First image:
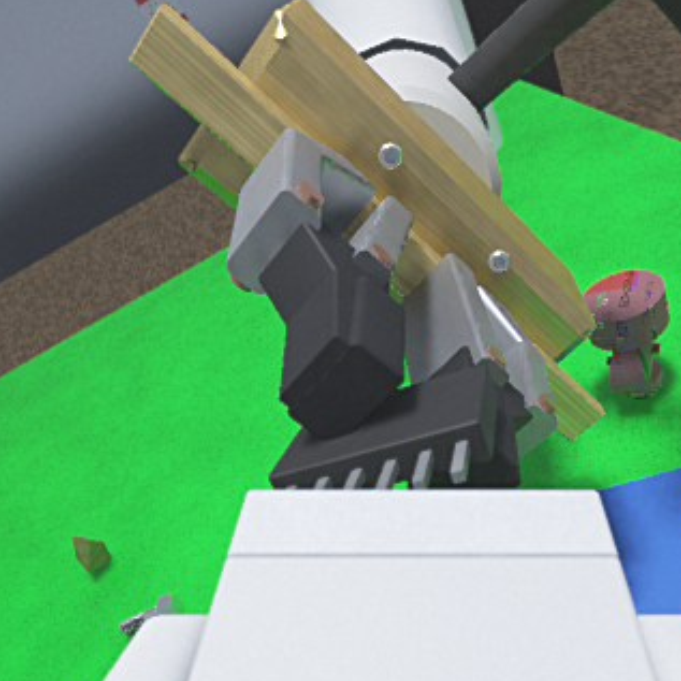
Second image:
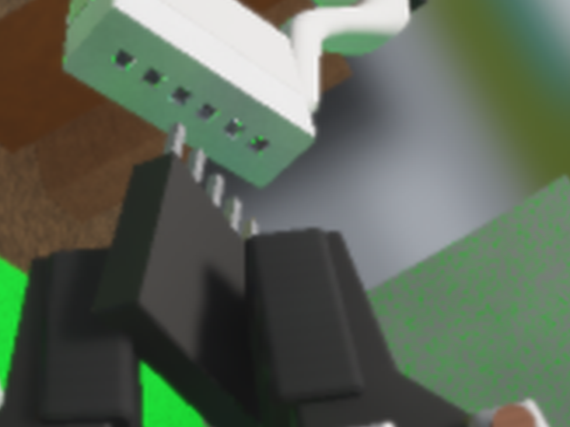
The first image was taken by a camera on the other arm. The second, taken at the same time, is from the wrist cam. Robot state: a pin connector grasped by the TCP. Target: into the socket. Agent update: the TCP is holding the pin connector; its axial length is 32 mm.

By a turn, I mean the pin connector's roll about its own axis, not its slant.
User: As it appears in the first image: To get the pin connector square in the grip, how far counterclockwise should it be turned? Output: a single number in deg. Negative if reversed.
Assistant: 28

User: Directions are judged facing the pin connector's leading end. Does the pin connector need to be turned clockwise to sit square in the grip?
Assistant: No
